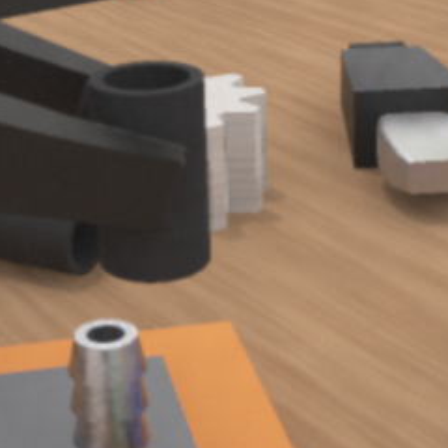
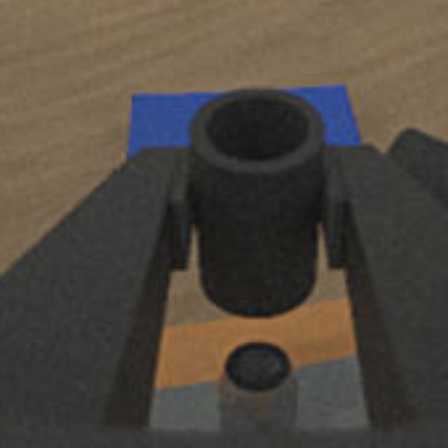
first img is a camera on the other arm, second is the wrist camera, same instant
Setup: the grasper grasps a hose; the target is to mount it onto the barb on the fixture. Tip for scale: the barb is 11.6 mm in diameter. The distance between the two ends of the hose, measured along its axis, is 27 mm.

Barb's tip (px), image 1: (105, 334)
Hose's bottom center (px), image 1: (155, 260)
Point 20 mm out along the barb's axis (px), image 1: (97, 204)
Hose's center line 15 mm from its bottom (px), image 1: (150, 160)
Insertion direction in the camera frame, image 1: [0.05, 0.96, 0.29]
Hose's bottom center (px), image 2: (257, 276)
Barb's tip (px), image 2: (257, 366)
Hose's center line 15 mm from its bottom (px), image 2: (257, 200)
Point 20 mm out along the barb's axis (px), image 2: (257, 278)
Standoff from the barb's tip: 11.3 mm
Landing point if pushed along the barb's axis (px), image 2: (258, 324)
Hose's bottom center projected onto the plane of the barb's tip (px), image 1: (158, 333)
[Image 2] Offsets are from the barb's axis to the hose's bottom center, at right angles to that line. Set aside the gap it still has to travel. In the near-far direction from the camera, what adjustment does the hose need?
Move it nearer the camera.
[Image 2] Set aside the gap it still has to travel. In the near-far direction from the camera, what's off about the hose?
It's too far from the camera.
